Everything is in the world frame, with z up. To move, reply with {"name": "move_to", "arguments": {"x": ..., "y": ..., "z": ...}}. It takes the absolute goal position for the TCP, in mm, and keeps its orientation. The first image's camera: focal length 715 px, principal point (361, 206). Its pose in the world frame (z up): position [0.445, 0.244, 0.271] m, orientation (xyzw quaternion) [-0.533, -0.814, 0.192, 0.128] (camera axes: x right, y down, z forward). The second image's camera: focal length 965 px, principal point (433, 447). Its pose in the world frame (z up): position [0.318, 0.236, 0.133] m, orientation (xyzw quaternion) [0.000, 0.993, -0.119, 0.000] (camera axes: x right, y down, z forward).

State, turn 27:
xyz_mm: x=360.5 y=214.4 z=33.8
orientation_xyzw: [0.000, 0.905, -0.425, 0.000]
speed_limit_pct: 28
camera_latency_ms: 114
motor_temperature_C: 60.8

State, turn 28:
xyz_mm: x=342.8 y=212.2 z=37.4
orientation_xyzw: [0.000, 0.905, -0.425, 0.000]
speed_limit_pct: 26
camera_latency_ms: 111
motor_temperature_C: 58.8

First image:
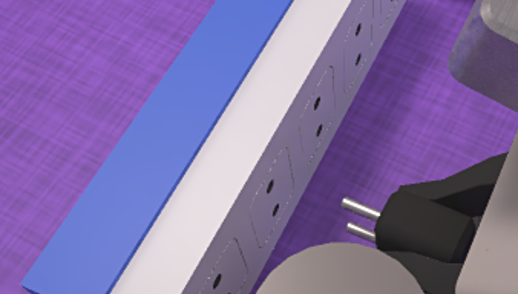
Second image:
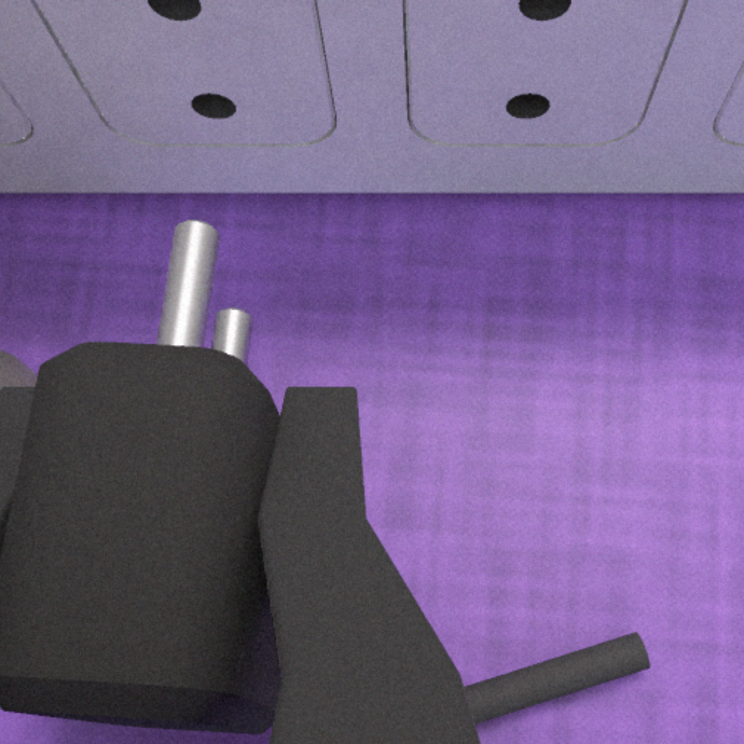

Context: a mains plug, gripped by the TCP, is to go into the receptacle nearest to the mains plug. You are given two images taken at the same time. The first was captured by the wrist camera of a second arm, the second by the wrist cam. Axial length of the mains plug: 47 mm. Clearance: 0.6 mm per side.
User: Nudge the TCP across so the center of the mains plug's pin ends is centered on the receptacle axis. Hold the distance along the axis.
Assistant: {"name": "move_to", "arguments": {"x": 347.2, "y": 212.2, "z": 36.1}}
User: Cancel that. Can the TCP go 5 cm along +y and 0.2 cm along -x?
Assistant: {"name": "move_to", "arguments": {"x": 340.8, "y": 262.2, "z": 37.4}}
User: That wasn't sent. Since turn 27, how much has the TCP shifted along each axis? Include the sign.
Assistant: x=-17.7 y=-2.2 z=3.6
